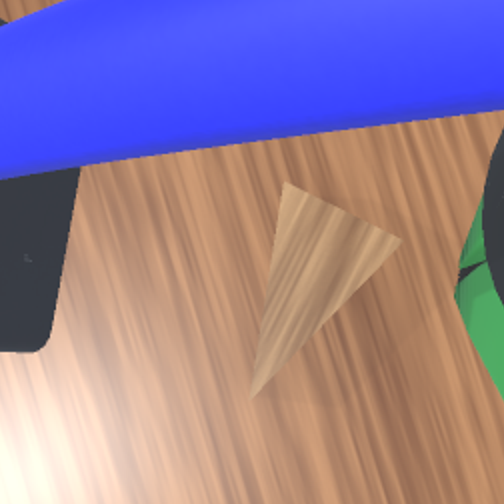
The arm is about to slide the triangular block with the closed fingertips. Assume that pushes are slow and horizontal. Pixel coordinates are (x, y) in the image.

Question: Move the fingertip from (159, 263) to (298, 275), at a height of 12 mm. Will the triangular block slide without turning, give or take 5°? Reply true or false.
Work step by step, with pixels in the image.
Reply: In the image, it goes mostly right.
The center of mass is at (310, 276).
The push's line passes through the center of mass.
Pushing right, through the center of mass, slides it with almost no turn.
Answer: true
